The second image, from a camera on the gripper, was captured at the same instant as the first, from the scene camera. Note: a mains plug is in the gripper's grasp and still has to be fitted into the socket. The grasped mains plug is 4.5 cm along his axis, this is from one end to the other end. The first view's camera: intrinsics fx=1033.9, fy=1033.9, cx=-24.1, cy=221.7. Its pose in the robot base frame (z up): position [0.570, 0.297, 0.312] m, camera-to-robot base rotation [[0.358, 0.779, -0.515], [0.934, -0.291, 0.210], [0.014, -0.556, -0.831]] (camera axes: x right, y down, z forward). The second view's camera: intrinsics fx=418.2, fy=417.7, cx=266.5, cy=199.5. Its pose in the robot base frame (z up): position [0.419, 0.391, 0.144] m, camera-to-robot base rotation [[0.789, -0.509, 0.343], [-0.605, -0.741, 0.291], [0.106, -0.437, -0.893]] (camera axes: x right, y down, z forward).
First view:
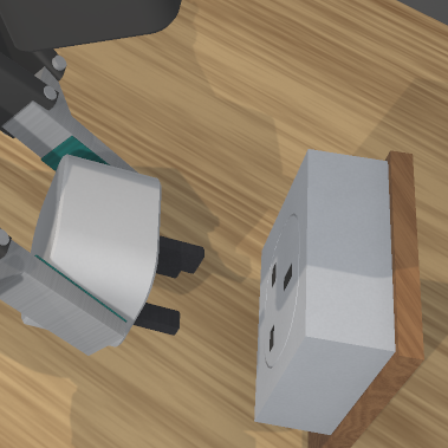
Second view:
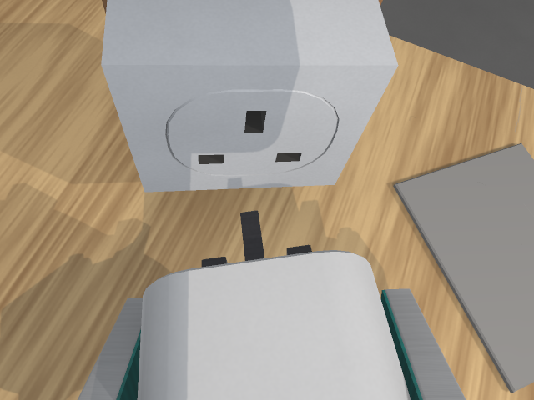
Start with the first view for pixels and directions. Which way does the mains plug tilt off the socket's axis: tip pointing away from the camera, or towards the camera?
Away
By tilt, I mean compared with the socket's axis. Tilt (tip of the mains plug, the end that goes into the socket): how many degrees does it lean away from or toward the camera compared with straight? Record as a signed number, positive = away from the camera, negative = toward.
9°
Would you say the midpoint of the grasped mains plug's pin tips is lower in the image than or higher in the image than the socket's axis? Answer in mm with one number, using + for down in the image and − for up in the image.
+0.3
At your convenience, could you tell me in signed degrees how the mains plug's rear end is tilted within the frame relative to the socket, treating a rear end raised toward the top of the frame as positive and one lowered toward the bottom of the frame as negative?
+5°
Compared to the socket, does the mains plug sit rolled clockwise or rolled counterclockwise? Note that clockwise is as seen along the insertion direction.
Counterclockwise
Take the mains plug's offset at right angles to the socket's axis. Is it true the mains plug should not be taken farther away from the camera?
Yes
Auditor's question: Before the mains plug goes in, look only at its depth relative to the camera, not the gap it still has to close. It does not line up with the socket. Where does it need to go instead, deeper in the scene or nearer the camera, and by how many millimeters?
Nearer the camera, 3.8 mm
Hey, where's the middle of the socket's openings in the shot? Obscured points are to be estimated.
x=281, y=290
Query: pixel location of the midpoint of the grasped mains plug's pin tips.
x=190, y=276
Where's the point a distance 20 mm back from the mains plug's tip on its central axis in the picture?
x=125, y=259
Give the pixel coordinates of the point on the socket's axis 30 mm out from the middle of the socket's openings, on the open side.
x=177, y=273
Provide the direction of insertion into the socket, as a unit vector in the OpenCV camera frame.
[0.98, 0.16, -0.09]
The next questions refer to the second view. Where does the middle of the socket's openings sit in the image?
x=252, y=139
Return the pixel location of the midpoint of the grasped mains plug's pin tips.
x=253, y=236
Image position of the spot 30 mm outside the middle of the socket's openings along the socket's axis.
x=263, y=247
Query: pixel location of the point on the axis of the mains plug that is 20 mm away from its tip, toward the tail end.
x=263, y=315
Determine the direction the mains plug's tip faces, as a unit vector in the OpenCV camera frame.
[-0.12, -0.81, 0.58]
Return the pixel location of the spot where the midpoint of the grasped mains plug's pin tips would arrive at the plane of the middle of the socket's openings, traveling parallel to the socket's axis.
x=245, y=146
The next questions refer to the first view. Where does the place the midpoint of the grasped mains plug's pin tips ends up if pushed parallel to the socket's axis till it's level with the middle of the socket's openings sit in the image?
x=278, y=291
